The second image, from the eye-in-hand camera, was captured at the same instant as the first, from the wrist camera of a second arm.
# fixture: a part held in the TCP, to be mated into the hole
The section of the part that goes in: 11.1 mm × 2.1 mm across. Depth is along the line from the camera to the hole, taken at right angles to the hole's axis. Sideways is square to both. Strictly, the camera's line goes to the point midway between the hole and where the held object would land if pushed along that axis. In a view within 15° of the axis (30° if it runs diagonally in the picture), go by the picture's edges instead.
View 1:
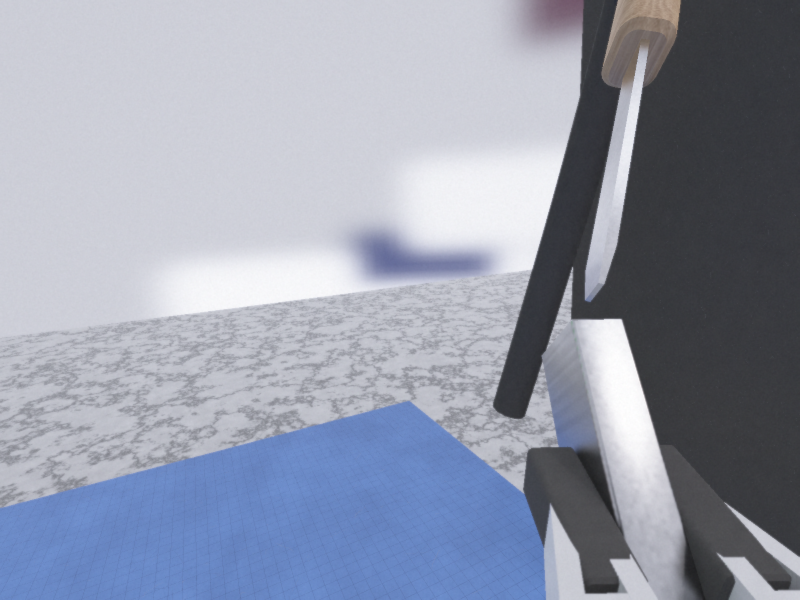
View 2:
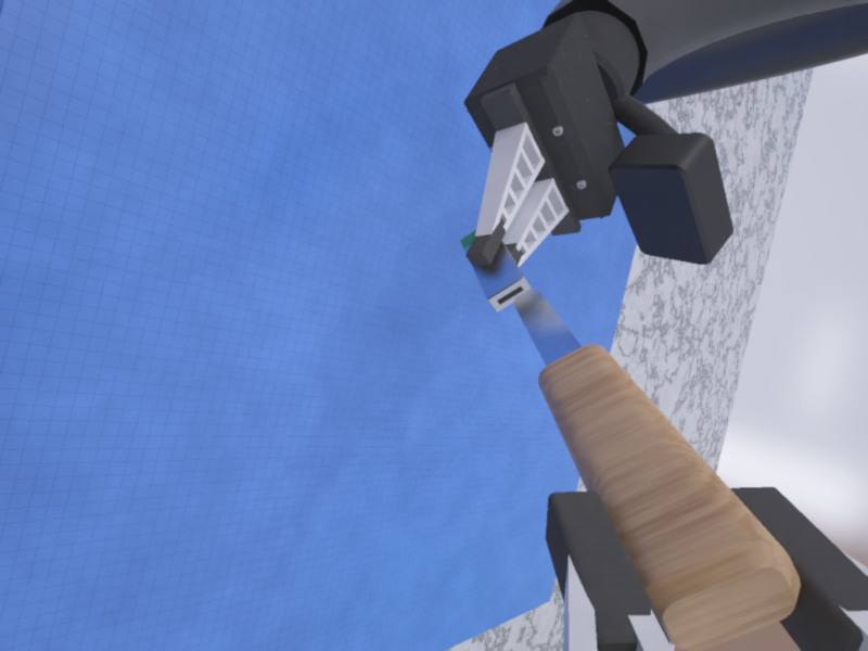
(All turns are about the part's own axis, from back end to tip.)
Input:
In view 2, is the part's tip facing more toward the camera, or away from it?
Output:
Away

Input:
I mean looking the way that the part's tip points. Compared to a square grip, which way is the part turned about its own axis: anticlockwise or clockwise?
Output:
Anticlockwise

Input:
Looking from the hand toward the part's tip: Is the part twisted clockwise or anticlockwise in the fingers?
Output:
Anticlockwise

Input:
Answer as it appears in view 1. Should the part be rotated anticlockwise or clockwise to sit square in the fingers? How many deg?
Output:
Anticlockwise, 30 degrees

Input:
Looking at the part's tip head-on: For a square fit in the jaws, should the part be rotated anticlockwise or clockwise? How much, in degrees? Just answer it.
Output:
Anticlockwise, 30 degrees
